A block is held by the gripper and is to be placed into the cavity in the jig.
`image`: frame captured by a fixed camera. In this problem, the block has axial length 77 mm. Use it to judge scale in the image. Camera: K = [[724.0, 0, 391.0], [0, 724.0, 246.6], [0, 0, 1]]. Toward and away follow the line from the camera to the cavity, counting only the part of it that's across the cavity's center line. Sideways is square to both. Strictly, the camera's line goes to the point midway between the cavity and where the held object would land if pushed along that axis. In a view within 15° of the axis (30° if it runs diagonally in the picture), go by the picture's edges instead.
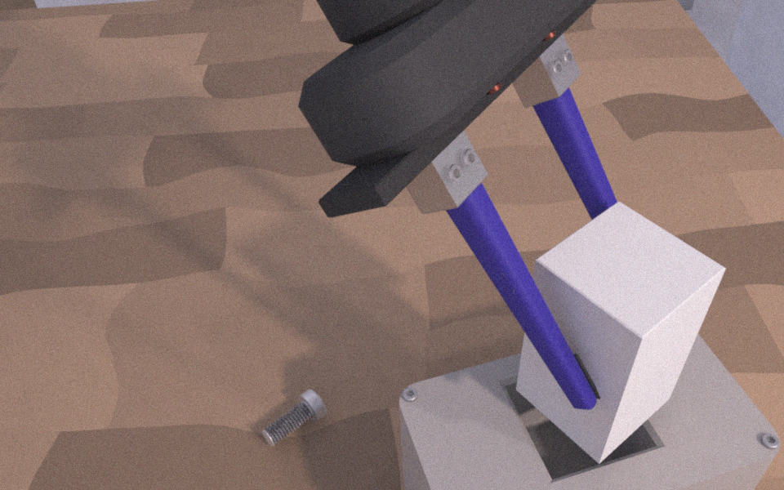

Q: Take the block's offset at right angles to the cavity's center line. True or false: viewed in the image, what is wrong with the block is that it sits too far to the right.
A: True

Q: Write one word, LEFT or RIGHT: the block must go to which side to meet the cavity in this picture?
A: LEFT

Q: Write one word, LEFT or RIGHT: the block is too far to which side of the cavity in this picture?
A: RIGHT

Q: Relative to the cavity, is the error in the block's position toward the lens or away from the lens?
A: Away from the lens

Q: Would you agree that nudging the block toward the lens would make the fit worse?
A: No

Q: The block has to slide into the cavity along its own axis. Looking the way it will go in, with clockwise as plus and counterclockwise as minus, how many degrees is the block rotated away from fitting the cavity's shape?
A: -22°

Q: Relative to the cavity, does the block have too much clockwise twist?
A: No.

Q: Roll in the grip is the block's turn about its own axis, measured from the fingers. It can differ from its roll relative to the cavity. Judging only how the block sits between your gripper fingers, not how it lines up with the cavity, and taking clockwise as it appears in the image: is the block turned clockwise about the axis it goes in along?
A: Yes

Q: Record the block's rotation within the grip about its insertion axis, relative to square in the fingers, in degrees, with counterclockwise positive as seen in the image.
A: -16°

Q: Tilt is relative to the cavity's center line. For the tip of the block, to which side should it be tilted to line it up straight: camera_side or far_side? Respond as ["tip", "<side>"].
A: ["tip", "camera_side"]

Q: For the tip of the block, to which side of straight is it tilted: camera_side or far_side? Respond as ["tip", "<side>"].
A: ["tip", "far_side"]
